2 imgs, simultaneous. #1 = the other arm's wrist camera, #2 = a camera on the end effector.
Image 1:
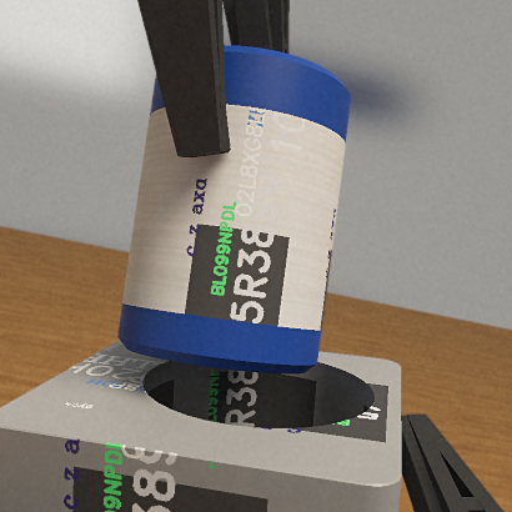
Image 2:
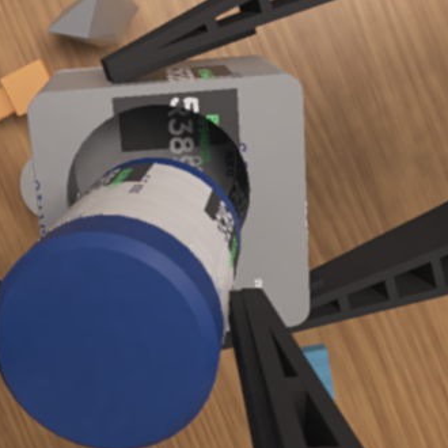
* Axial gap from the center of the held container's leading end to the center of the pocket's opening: 4.0 mm
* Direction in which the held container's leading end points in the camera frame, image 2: [0.20, -0.19, 0.96]
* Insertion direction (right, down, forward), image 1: [-0.06, 0.99, 0.14]
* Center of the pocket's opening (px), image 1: (258, 383)
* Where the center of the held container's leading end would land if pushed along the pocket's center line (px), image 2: (158, 229)
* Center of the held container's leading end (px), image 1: (216, 358)
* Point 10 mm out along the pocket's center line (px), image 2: (159, 207)
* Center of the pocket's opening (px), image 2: (158, 194)
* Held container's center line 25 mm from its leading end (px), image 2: (138, 274)

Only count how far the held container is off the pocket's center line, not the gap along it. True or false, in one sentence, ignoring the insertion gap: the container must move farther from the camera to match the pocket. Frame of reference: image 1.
False, it must not move farther from the camera.

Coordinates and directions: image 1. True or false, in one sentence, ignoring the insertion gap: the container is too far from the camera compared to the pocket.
True, it is too far from the camera.
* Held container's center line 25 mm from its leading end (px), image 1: (233, 237)
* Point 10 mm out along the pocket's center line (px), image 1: (261, 335)

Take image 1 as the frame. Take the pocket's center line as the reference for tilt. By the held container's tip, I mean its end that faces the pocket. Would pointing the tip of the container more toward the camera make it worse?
Yes

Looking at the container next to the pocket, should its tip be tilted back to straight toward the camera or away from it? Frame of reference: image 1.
Its tip should be tilted back away from the camera.
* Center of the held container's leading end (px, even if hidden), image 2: (159, 235)
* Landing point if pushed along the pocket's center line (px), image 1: (215, 377)

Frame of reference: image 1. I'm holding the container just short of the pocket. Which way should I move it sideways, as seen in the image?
Right.

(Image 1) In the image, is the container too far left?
Yes

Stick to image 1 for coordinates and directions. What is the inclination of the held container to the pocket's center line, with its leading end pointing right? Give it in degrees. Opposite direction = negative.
-4

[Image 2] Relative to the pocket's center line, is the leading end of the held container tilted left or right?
Right

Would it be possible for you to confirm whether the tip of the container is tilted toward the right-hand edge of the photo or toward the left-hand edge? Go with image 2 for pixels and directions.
It is tilted toward the right-hand edge.
